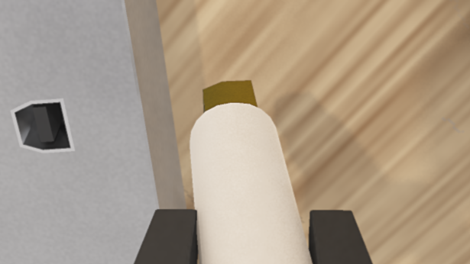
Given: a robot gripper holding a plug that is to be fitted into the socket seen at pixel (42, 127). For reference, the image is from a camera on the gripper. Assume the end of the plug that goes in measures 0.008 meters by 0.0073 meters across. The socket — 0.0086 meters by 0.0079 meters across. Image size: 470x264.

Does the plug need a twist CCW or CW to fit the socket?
It needs a 5° twist CCW.
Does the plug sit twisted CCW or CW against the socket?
It sits twisted 5° CW.
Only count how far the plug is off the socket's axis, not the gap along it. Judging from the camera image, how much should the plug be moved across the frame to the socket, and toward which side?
27.0 mm toward the left
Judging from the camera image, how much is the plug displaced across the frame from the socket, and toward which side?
27.0 mm toward the right
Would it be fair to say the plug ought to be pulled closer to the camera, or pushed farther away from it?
pushed
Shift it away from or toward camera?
Away
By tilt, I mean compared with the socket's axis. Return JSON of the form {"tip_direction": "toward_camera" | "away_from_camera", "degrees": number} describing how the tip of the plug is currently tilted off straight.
{"tip_direction": "away_from_camera", "degrees": 3}
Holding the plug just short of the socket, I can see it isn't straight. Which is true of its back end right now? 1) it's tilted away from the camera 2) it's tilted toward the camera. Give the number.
2
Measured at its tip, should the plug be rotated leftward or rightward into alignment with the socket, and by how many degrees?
Rightward, 5°
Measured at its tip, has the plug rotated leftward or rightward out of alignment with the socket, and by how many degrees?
Leftward, 5°
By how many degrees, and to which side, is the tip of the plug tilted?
5° to the left
